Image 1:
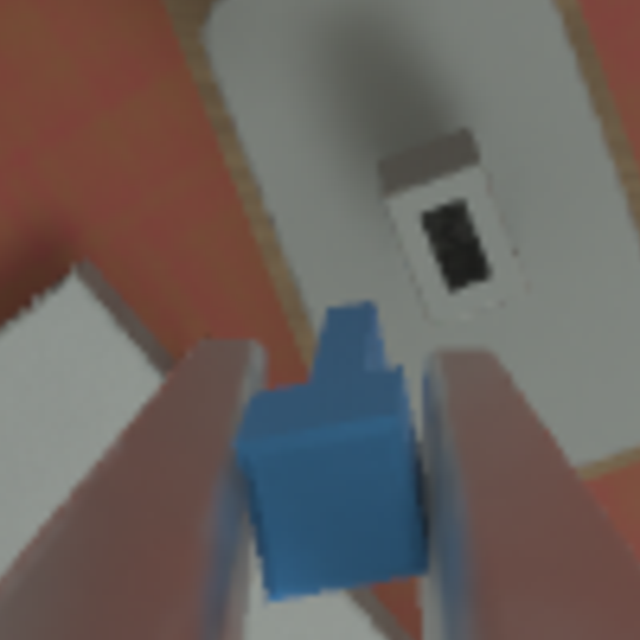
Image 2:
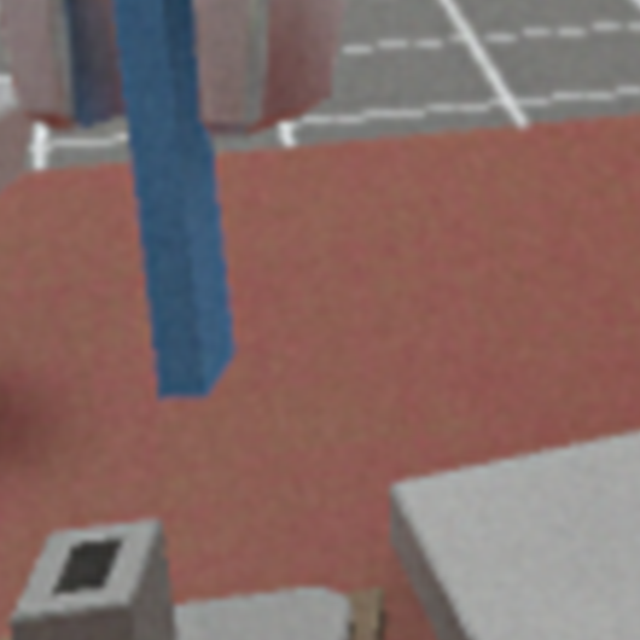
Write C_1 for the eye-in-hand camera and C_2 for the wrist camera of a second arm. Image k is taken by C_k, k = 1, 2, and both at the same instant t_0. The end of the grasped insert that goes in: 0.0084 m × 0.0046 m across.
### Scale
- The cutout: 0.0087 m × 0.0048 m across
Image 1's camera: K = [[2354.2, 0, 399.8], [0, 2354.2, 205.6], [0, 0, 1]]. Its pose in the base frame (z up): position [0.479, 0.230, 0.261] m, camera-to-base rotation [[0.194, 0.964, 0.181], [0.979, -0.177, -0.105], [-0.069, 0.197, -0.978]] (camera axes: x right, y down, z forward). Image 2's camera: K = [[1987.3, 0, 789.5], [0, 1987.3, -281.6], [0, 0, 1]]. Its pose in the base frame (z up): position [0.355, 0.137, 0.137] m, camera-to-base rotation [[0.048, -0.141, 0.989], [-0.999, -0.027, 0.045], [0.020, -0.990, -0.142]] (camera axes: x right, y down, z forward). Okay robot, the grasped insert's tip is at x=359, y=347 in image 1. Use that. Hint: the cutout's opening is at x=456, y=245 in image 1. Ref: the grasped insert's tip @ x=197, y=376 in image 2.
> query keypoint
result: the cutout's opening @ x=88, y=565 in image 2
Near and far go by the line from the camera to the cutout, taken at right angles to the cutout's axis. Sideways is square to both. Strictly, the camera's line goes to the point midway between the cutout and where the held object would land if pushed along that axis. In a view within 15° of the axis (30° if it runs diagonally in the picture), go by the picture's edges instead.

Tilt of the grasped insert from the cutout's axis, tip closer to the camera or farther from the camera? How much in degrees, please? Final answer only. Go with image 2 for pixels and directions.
farther, 2.4°

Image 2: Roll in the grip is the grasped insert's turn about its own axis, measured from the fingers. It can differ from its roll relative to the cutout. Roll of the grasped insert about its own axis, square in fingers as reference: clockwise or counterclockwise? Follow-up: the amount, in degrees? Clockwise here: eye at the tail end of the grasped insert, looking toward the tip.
counterclockwise, 13.5°

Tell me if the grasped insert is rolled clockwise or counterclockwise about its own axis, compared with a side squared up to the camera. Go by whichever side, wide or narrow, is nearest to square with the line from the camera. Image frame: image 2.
clockwise

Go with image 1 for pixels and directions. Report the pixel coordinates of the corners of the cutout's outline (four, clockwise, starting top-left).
x=418, y=214, x=463, y=197, x=493, y=277, x=448, y=293

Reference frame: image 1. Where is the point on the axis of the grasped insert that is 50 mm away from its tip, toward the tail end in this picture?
x=337, y=482

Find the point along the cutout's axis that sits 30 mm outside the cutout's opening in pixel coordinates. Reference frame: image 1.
x=470, y=308

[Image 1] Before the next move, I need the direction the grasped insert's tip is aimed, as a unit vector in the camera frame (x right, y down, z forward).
[0.02, -0.14, 0.99]

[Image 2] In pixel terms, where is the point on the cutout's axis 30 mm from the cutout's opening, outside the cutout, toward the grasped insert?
x=47, y=265

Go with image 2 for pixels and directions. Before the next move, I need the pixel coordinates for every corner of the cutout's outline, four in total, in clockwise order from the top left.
x=73, y=543, x=124, y=537, x=104, y=588, x=50, y=595

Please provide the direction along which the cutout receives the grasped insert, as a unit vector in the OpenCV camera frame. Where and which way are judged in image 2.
[0.07, 0.99, 0.15]

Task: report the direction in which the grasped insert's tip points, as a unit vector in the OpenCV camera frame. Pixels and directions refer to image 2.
[0.05, 0.98, 0.19]

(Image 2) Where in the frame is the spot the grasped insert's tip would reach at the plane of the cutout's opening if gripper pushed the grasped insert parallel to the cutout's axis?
x=217, y=533

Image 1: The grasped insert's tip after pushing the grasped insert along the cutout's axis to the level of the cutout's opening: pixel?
x=359, y=311
